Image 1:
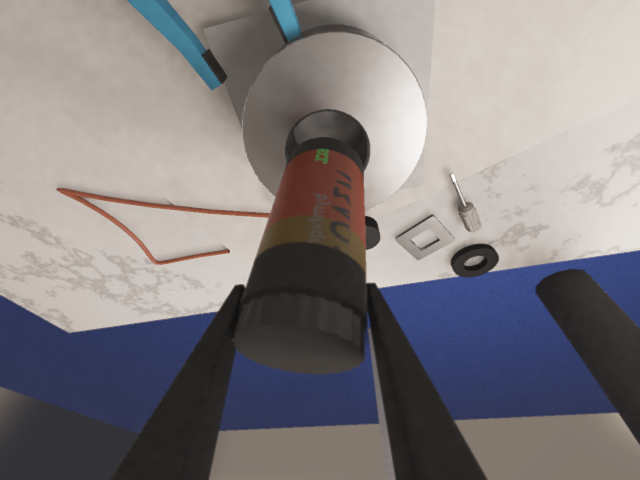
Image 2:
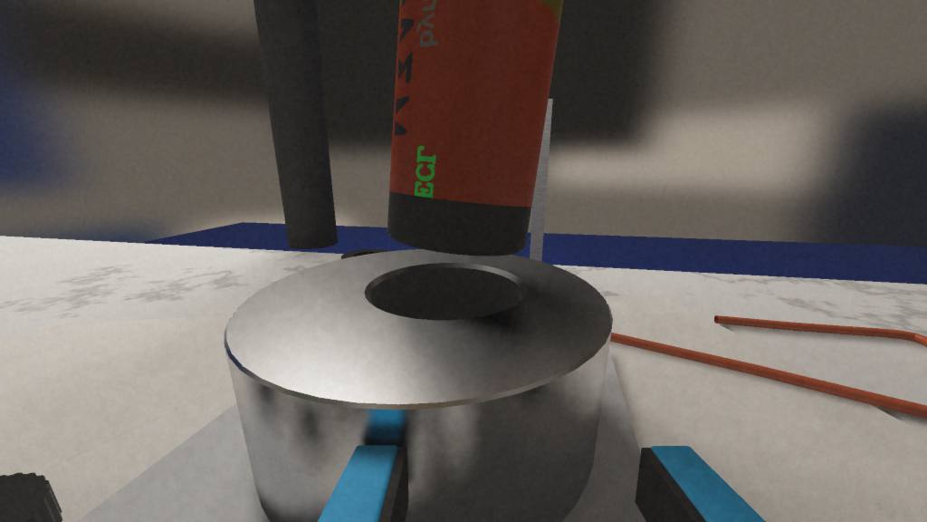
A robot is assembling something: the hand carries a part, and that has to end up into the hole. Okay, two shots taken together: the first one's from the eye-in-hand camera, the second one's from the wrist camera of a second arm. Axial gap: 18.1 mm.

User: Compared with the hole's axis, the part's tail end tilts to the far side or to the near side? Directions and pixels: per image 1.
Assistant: Far side

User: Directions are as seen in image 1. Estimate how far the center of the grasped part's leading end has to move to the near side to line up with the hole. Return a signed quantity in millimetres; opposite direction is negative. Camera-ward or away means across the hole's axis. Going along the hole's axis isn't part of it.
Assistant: 5.7

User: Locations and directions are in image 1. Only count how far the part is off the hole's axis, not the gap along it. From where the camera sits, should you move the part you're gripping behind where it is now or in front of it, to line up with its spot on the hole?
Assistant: In front

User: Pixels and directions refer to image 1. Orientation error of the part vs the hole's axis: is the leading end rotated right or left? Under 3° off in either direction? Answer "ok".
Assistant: Right

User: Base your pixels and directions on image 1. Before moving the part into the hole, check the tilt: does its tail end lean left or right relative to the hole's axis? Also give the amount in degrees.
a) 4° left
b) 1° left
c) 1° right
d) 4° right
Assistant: a
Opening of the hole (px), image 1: [327, 154]
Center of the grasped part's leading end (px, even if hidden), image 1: [324, 172]
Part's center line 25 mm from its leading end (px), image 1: [321, 193]
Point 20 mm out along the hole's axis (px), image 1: [327, 166]
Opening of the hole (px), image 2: [446, 284]
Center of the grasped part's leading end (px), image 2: [456, 241]
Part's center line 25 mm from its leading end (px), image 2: [462, 180]
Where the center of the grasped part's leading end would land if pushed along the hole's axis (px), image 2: [456, 281]
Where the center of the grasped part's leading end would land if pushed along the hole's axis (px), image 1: [325, 161]

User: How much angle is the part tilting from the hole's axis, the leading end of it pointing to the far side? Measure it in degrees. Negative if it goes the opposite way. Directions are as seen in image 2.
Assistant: -3

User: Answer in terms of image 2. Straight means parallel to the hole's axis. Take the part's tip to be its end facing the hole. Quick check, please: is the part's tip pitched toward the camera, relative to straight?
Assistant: Yes
